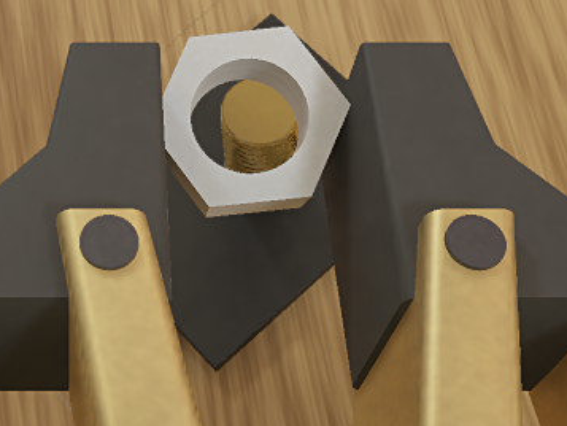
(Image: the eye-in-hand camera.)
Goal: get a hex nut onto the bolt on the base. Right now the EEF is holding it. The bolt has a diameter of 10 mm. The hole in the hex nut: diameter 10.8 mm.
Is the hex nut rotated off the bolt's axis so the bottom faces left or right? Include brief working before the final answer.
Bottom at [242, 132]
10 mm back along its center line: [250, 112]
If it were straight, that would be at [241, 89]
The difference has a component of 9.1 px right
At about 11.13 px/mm, that's 9.1 / 11.13 = 0.8 mm
Its upper end leans asin(0.8 / 10) = 5° that way, so its bottom points left
Answer: left
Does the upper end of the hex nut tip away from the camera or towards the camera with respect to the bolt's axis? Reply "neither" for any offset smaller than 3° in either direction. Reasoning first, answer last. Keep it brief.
Bottom at [242, 132]
10 mm back along its center line: [250, 112]
If it were straight, that would be at [241, 89]
The difference has a component of 21.7 px towards the camera
At about 9.99 px/mm, that's 21.7 / 9.99 = 2.2 mm
Its upper end leans asin(2.2 / 10) = 13° that way, so its bottom points away from the camera
Answer: towards
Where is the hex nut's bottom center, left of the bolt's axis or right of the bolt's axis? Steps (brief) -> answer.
Bottom at [242, 132], bolt at [259, 110]
Gap along the axis ≈ 26.9 mm
Pushed straight on, it lands at [245, 221]
Its miss has a component of 15.7 px left
Scale that way ≈ 8.23 px/mm
Offset = 15.7 / 8.23 = 1.9 mm
Answer: left
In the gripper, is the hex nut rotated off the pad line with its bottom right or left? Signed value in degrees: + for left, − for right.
-4
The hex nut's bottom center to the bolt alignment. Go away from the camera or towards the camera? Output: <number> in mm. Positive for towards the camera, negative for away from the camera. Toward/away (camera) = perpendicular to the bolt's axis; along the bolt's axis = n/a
-14.7
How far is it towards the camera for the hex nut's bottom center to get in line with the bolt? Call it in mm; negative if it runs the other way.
-14.7
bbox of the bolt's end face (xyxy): [221, 75, 298, 145]
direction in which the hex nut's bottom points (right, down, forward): [0.08, 0.18, 0.98]
